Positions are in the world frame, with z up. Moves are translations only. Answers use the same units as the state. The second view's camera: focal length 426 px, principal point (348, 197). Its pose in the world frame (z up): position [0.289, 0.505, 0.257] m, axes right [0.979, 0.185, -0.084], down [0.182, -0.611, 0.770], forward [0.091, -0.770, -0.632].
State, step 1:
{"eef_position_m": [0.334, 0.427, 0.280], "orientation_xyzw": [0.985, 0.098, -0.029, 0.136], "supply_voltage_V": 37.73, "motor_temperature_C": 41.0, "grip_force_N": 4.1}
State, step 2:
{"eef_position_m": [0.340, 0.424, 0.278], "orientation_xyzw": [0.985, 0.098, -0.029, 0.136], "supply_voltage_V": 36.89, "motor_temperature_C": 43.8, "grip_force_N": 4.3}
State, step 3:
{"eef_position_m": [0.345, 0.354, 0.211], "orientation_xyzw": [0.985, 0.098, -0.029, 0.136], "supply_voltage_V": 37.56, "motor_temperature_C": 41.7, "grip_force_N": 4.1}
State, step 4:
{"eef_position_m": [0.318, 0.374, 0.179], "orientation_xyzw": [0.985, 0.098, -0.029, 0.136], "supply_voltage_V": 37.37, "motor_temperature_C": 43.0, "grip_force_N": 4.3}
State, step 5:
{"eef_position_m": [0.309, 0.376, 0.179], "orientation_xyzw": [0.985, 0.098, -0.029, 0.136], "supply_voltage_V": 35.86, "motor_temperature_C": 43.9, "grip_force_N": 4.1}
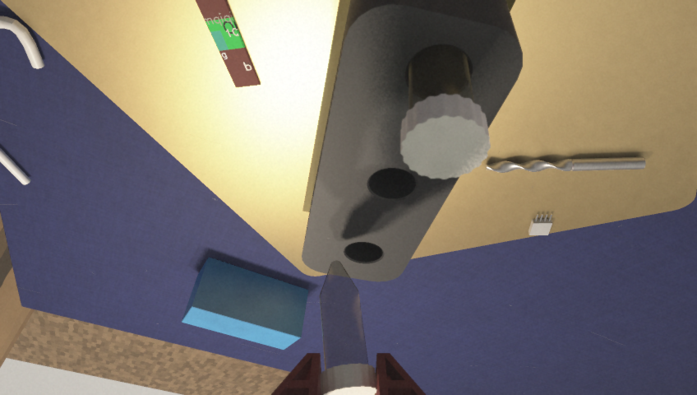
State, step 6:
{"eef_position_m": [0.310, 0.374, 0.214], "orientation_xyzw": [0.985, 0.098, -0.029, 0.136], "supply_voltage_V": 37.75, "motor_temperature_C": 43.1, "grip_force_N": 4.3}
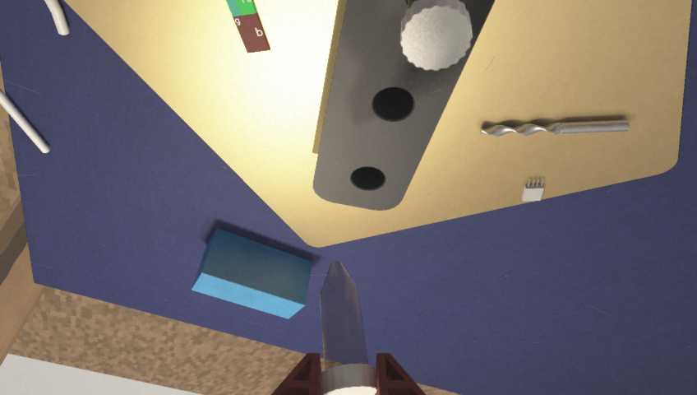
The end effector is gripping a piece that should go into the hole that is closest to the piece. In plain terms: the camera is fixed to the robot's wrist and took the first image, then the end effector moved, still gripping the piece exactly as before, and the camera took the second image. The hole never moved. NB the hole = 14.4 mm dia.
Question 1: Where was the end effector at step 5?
[0.309, 0.376, 0.179]
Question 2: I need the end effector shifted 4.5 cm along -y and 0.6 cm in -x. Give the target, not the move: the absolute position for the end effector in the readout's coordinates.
[0.304, 0.329, 0.214]
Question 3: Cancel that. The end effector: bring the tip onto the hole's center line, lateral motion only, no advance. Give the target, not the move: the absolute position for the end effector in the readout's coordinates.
[0.319, 0.375, 0.214]
